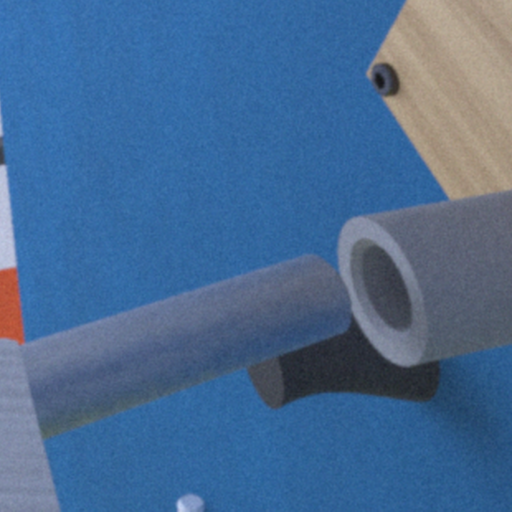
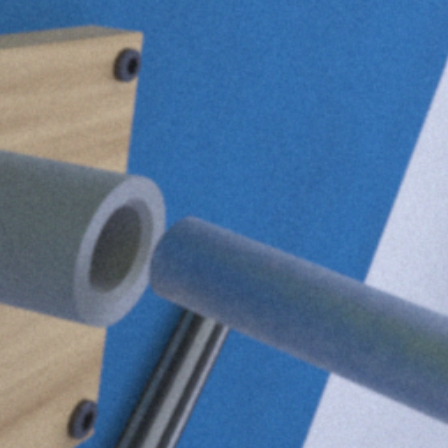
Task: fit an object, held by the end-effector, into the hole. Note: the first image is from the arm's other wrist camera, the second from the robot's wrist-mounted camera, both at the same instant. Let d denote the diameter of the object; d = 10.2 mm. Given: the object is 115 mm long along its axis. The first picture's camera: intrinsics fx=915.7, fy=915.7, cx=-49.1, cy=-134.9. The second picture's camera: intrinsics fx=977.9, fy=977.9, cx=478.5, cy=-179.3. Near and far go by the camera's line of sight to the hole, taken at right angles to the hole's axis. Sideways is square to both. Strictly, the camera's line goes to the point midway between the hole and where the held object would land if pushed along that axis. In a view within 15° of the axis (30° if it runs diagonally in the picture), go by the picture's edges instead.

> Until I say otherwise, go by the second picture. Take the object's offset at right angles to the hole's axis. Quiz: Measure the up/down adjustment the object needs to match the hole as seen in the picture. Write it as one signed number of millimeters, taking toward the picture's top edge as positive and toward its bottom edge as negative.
-0.9 mm
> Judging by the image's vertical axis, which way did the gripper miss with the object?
Up
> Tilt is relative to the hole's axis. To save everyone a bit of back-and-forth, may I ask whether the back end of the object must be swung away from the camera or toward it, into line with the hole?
Away
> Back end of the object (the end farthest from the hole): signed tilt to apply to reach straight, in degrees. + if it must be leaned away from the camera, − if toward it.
6°
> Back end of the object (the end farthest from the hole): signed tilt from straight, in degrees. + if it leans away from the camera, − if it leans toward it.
-6°
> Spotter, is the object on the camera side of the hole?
No
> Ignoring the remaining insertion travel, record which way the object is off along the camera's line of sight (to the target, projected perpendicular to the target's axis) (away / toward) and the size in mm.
Away, 0.9 mm
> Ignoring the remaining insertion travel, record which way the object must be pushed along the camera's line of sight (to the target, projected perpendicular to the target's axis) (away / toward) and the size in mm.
Toward, 0.9 mm
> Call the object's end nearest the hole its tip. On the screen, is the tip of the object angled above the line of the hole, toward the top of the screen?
Yes
